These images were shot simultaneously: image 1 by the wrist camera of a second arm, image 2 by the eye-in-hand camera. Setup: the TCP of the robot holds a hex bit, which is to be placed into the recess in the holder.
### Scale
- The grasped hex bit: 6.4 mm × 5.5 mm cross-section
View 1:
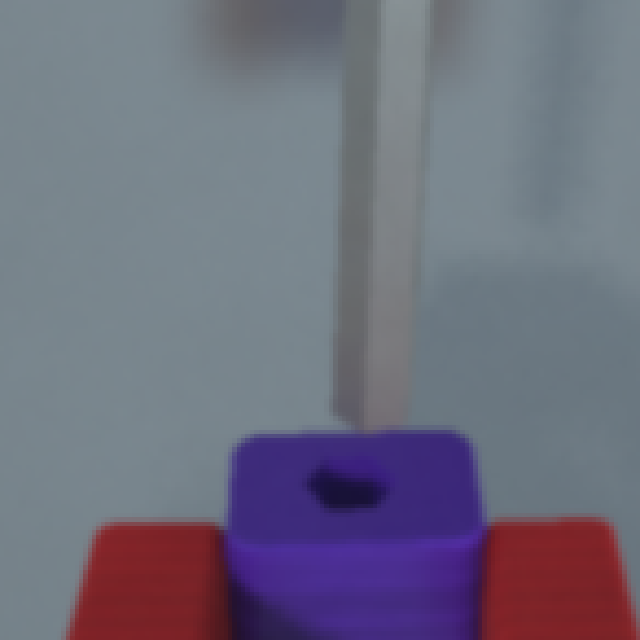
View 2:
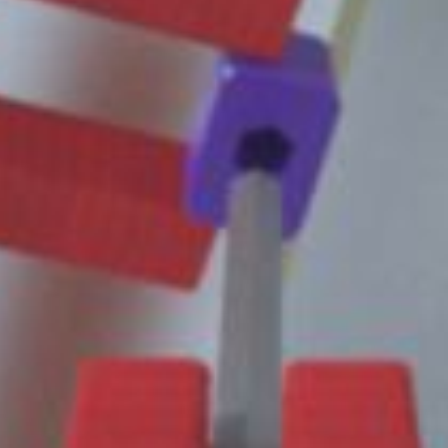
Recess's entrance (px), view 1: [350, 482]
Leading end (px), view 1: [372, 411]
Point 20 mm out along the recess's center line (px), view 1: [349, 256]
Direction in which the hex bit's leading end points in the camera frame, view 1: [-0.05, 0.91, 0.40]
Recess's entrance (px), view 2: [264, 154]
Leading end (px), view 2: [255, 194]
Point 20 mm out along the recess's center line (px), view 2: [267, 241]
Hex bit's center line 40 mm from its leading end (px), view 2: [247, 424]
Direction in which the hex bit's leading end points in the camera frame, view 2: [-0.04, -0.29, 0.96]
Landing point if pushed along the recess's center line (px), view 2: [255, 166]
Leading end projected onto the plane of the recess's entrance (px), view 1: [372, 487]

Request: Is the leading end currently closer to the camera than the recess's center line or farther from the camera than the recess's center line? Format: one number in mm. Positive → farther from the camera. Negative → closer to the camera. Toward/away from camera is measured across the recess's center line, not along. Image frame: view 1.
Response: -0.5

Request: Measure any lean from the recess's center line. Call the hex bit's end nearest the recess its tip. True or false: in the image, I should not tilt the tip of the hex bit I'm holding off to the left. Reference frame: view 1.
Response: True

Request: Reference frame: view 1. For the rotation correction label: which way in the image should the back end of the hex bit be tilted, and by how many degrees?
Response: Left, 2.1°

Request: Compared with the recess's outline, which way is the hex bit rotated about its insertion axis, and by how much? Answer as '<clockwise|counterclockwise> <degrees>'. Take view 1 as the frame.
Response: counterclockwise 15.8

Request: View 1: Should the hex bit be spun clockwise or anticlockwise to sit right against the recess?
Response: clockwise

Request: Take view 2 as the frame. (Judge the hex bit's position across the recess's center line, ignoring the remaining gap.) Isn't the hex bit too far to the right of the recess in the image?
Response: No
